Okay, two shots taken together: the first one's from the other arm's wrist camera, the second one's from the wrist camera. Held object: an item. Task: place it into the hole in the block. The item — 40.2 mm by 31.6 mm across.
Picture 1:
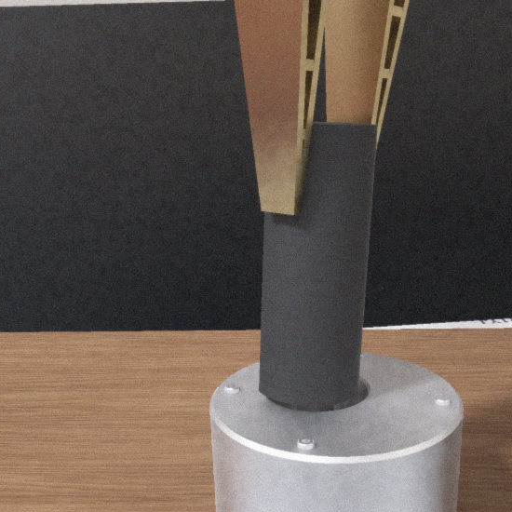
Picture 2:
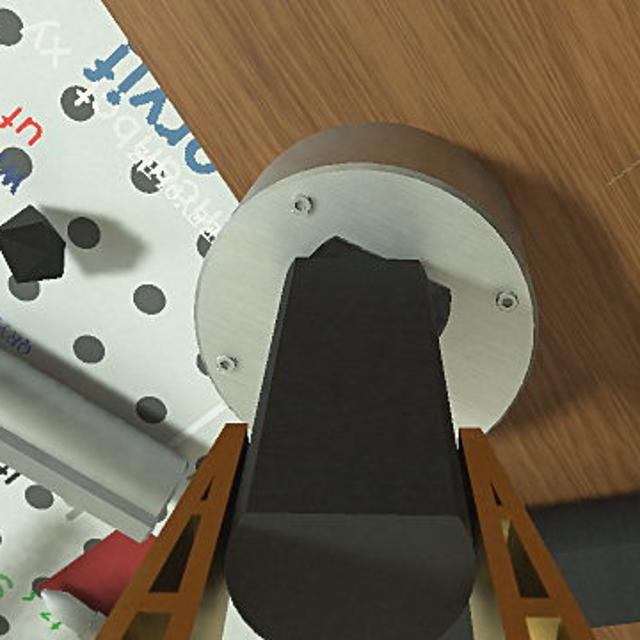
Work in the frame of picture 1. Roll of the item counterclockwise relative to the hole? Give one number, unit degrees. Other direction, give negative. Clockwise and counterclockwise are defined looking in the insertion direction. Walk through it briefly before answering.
Across its tip, its midline runs from (274, 377) to (341, 396)
Matched to the hole, that would run from (286, 374) to (329, 400)
So it's rolled about 24° counterclockwise
So: 24
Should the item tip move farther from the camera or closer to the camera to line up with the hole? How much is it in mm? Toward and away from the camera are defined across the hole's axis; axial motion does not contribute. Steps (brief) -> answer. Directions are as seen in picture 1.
Picture 1: tip at (306, 386), hole at (316, 387)
Picture 2: tip at (356, 296), hole at (373, 300)
Let g be the gap along the axis, d the offset away from picture 1's camera, and s the offset to the right in picture 1
s ≈ -3.8 mm
In picture 1 it looks 0.5 mm out along the axis: 0.91 g + 0.42 d = 0.5
In picture 2 it looks 0.0 mm out along the axis: 0.43 g - 0.59 d + 0.68 s = 0.0
Solving: g = 1.9 mm, d = -3.0 mm
So: Farther, 3.0 mm
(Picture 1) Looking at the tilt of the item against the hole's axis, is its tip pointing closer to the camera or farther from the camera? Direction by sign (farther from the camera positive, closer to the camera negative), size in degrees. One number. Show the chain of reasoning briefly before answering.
If it were straight, the item would be seen about 65° from end-on
It's seen about 69° from end-on
Its back end leans 69 - 65 = 4° farther from the camera, so its tip points closer to the camera
So: -4
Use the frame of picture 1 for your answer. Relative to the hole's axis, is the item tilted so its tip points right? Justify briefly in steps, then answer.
Tip at (306, 386)
50 mm back along its center line: (313, 261)
If it were straight, that would be at (305, 263)
The difference has a component of 8.0 px right
At about 2.69 px/mm, that's 8.0 / 2.69 = 3.0 mm
Its back end leans asin(3.0 / 50) = 3° that way, so its tip points left
So: No
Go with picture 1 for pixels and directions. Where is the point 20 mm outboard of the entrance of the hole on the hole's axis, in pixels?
(316, 341)
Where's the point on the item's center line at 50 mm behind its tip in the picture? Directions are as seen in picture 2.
(354, 398)
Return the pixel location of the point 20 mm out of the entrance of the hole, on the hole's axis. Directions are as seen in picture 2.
(367, 333)
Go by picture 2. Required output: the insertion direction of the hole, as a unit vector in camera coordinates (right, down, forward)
[0.08, -0.33, 0.94]
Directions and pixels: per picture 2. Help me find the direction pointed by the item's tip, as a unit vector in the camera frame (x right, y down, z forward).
[-0.01, -0.35, 0.94]
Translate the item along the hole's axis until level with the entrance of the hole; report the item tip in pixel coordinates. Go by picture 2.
(357, 293)
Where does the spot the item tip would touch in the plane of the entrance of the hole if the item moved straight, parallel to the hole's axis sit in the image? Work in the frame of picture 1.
(307, 390)
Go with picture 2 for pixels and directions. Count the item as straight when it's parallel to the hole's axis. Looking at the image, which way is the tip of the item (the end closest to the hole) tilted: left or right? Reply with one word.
left
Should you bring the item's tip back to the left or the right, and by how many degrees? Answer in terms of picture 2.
The right, 5°
